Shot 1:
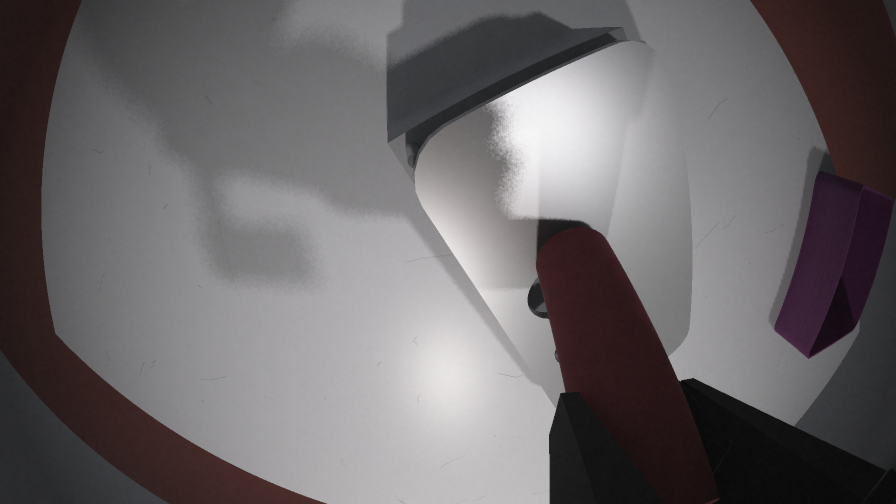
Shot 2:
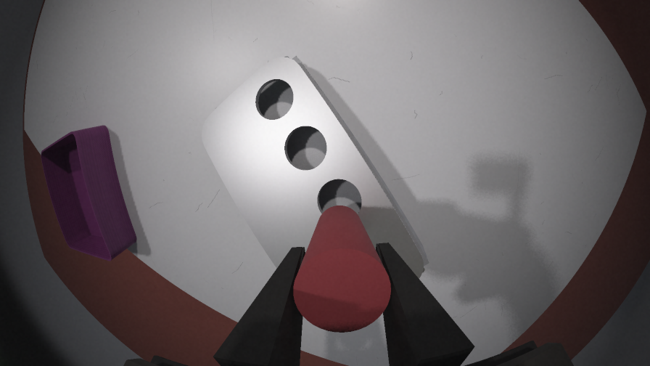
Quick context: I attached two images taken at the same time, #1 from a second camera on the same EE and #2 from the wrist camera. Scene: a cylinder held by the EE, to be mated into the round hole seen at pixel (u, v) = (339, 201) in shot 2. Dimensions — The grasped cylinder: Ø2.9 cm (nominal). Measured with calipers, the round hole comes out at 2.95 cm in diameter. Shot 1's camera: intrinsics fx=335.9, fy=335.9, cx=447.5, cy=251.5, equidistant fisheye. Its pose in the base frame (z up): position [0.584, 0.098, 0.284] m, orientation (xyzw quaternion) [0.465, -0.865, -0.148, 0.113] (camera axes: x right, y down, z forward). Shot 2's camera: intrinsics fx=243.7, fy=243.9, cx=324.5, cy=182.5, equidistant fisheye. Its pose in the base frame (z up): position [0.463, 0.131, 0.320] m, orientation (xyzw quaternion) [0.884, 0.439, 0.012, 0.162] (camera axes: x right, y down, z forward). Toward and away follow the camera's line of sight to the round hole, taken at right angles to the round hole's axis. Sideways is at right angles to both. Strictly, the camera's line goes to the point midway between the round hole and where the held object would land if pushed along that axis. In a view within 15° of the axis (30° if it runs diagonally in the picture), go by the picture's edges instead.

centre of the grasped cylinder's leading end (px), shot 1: (573, 260)
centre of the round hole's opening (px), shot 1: (561, 291)
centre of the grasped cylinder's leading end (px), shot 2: (339, 227)
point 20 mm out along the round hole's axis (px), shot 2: (332, 208)
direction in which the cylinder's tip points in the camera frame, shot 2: [0.05, -0.04, 1.00]
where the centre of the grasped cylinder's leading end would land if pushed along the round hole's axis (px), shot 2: (340, 225)
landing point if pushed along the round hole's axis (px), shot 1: (570, 256)

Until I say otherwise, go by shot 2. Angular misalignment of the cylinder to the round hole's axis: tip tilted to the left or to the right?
left

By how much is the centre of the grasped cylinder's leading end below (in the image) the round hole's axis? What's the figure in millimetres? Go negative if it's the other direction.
+16.5

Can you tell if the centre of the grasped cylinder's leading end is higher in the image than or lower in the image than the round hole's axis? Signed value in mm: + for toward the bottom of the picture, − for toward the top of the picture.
+16.5

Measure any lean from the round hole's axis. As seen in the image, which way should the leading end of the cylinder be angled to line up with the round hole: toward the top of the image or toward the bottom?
top

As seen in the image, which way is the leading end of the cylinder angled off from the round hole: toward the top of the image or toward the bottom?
bottom
